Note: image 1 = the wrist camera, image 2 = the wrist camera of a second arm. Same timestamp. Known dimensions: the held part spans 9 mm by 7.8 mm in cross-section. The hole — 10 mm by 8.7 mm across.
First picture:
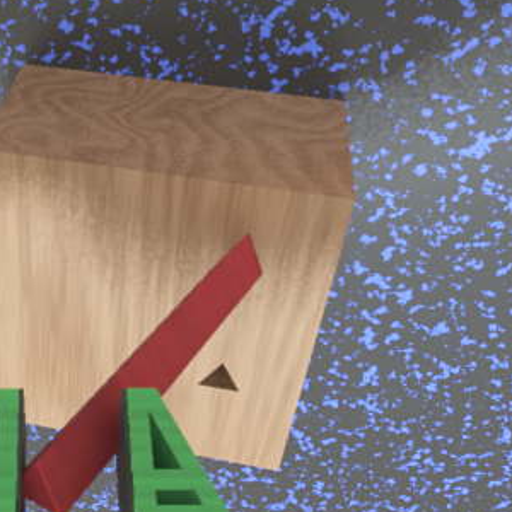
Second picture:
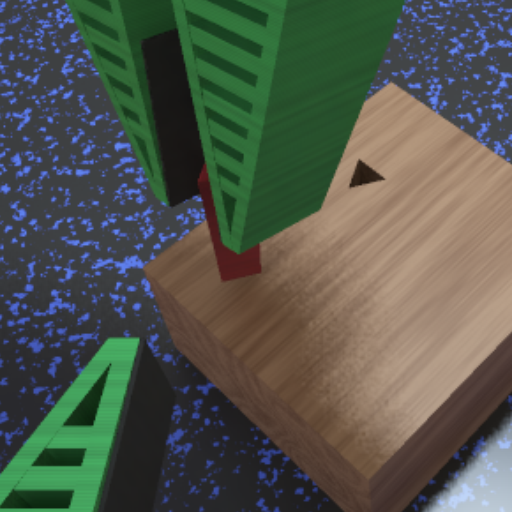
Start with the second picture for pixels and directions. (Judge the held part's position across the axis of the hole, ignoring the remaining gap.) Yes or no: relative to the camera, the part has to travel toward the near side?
No

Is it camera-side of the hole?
Yes.

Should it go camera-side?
No.

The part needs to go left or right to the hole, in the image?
Right

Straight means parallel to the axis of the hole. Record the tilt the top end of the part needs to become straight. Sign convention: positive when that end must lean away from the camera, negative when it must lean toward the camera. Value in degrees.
22°

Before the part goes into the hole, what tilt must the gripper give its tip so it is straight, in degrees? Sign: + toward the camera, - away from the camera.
+22°

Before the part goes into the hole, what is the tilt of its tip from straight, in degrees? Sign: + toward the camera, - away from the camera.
-22°

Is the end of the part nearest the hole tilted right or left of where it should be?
left

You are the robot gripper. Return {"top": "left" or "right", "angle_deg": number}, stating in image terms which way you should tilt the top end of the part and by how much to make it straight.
{"top": "left", "angle_deg": 4}
